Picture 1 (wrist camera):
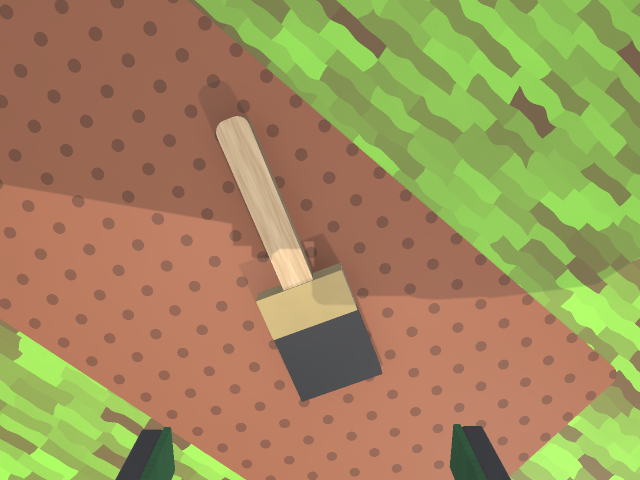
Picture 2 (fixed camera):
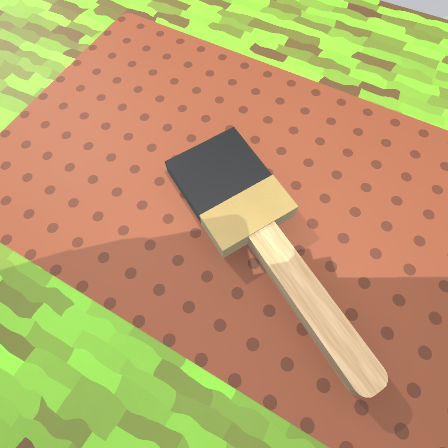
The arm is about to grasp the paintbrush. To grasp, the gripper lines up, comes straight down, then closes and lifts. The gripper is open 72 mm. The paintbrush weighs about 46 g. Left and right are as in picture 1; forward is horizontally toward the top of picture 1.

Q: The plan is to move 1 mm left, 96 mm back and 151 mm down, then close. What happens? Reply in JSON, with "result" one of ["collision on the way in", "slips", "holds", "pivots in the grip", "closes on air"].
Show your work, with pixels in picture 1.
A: Open fingertips: [253, 412] and [368, 411]
Their height above the table: 8 mm
Way in: clear.
Between the pads: nothing. They close 3 mm to the side of it.
Answer: {"result": "closes on air"}
